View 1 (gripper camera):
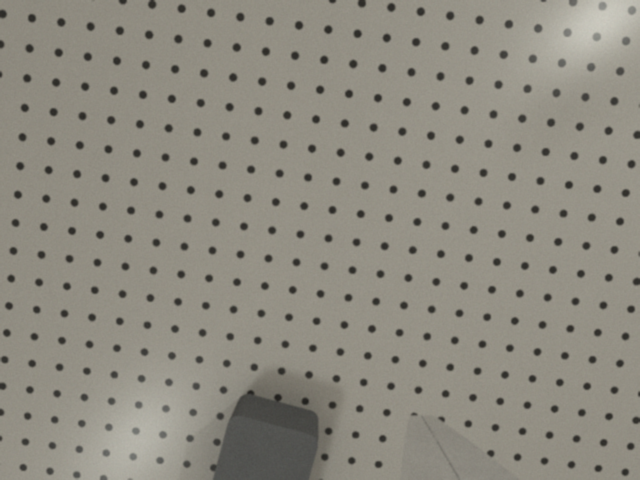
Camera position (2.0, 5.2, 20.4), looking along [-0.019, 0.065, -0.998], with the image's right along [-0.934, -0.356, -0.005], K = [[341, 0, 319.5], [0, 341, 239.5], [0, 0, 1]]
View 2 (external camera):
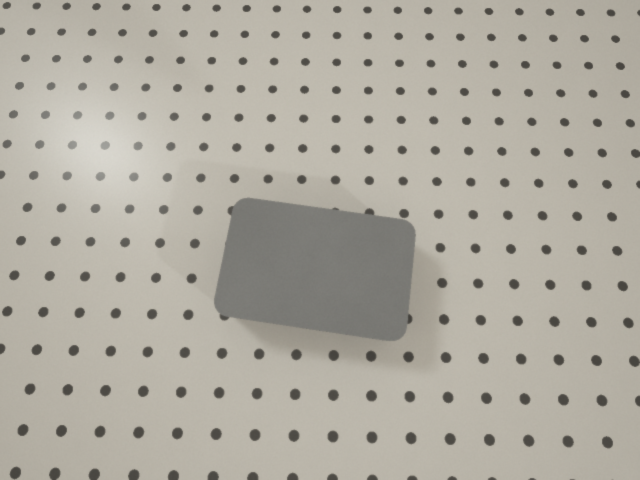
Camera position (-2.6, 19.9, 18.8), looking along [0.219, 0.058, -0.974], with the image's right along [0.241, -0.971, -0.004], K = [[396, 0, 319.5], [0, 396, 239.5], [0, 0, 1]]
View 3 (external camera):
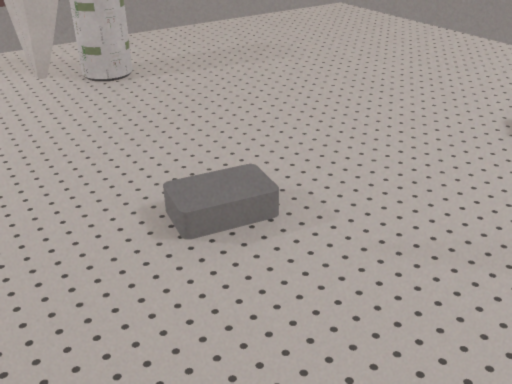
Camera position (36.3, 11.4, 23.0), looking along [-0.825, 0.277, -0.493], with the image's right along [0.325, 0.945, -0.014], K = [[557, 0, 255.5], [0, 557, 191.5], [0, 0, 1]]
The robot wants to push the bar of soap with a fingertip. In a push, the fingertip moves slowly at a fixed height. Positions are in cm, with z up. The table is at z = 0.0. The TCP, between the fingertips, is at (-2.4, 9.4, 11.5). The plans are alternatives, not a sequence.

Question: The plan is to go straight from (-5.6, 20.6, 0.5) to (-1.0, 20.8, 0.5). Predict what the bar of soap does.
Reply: It slides along with almost no turn.

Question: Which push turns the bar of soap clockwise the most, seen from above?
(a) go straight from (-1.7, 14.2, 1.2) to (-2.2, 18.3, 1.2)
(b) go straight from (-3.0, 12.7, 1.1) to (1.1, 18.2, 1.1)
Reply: (a)

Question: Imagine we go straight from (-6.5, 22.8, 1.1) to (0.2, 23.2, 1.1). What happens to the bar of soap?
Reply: It slides, and turns clockwise by about 35° (seen from above).
